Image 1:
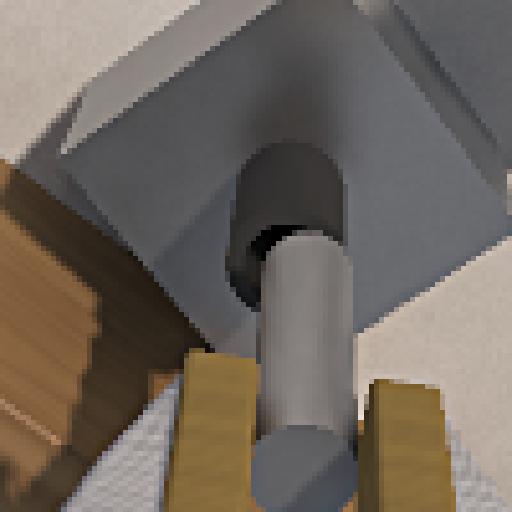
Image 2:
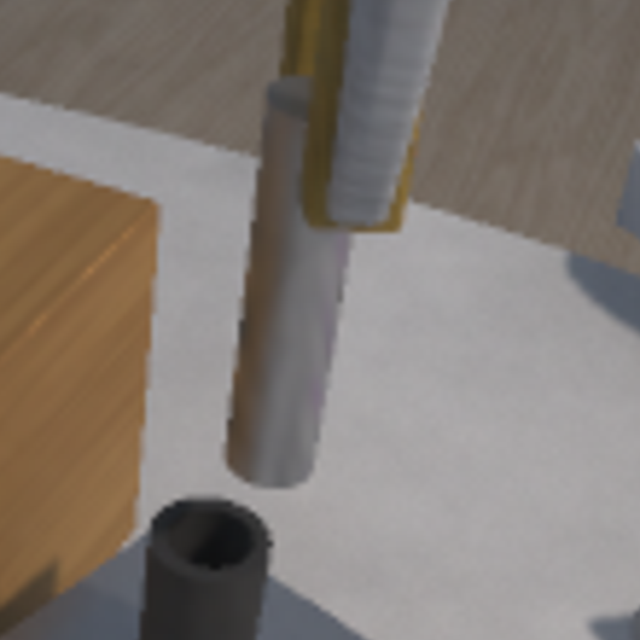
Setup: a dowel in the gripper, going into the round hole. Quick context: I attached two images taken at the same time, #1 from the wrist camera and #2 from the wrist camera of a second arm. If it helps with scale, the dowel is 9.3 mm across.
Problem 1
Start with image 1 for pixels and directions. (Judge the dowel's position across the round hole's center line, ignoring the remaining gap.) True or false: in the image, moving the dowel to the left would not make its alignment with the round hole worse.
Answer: True
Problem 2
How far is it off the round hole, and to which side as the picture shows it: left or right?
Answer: 2 mm to the right
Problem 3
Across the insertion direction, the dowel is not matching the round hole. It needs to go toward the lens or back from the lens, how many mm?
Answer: Back from the lens, 4 mm.
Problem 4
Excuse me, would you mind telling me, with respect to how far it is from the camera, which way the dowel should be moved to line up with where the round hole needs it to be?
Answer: Farther from the camera
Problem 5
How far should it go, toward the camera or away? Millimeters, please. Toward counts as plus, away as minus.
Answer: -4 mm
